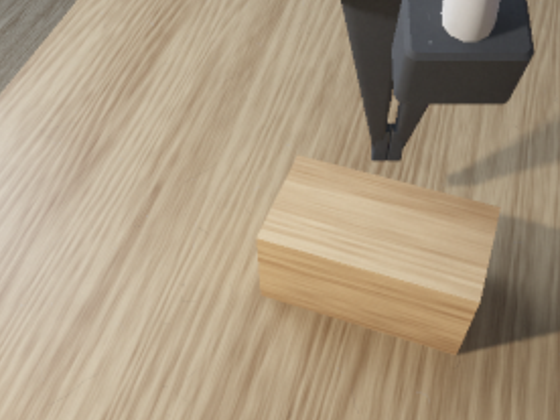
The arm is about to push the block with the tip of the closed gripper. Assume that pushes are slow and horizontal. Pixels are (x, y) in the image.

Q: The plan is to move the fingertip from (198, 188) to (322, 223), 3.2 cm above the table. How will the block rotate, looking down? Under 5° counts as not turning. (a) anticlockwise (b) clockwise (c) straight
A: c
